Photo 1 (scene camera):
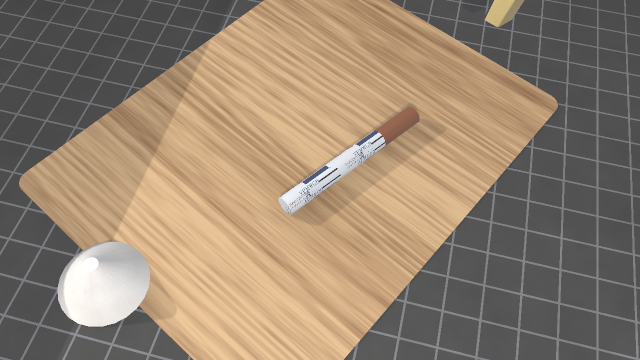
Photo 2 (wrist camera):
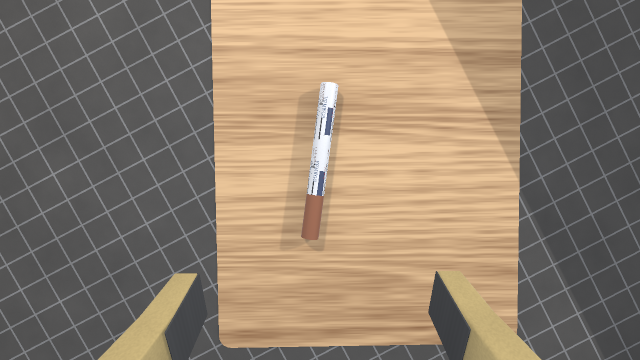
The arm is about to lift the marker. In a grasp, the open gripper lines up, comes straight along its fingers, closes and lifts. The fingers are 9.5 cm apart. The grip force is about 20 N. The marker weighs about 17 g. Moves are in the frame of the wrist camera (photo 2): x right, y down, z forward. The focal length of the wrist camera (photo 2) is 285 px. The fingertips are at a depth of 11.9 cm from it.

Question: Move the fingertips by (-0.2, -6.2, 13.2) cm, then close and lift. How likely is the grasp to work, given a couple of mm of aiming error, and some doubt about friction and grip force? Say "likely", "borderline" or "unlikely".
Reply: borderline
